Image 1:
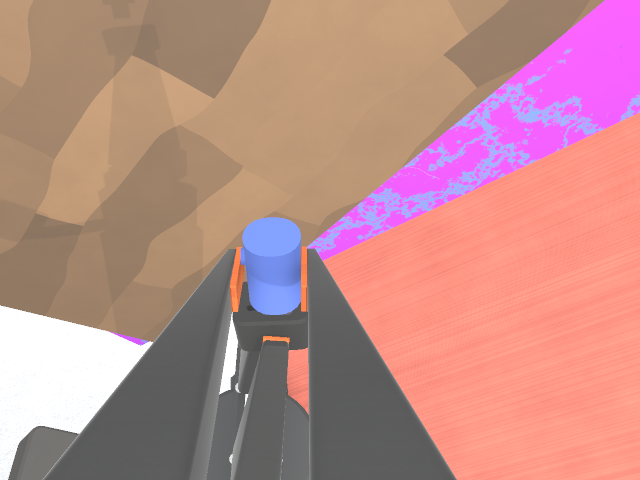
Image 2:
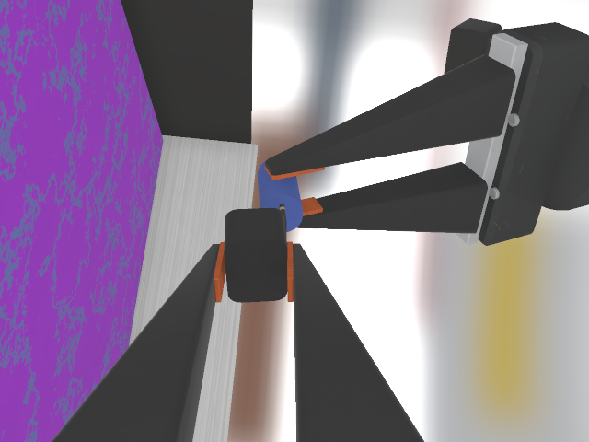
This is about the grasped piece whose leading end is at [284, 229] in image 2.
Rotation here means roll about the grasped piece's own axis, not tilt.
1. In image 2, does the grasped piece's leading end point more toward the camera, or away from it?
toward
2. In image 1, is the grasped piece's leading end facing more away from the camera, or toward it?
away
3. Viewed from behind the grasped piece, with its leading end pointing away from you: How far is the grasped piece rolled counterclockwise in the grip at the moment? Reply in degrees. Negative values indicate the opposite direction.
0.0
